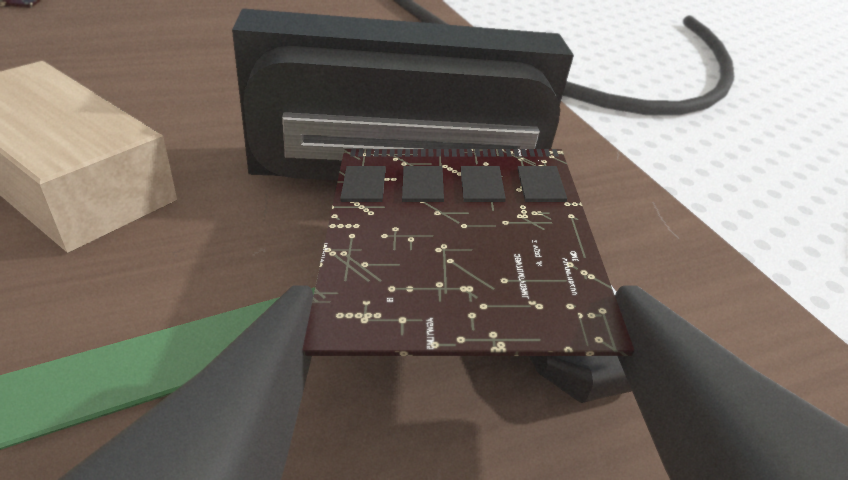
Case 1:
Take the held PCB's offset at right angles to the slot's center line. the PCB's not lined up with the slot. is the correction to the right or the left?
to the left

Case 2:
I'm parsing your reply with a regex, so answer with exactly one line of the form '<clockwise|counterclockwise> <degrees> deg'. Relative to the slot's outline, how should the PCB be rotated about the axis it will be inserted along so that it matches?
clockwise 6 deg

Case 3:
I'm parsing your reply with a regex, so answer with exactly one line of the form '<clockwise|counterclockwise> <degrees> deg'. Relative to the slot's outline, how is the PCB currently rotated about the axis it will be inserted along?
counterclockwise 6 deg

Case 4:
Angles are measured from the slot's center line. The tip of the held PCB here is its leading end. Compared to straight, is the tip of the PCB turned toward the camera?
No

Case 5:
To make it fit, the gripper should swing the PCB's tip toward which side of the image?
Left

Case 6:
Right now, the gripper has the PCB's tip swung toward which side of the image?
Right

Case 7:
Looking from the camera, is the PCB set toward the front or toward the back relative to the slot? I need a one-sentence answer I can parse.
It is set toward the back.
